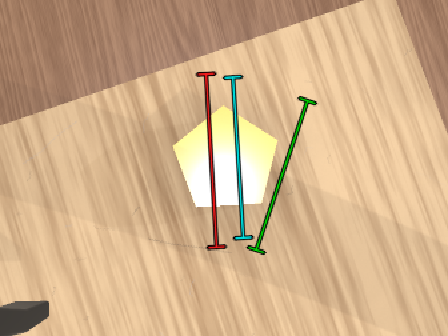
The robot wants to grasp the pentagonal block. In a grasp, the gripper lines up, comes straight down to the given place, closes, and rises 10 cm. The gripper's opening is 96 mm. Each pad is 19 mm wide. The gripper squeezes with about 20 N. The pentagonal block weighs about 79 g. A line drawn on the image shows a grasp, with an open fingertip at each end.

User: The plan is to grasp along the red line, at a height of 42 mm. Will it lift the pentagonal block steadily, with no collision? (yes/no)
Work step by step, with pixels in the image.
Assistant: Open fingertips: (206, 74) and (216, 247)
Way in: clear.
Between the pads: nothing. They close 4 mm short of it.
Answer: no
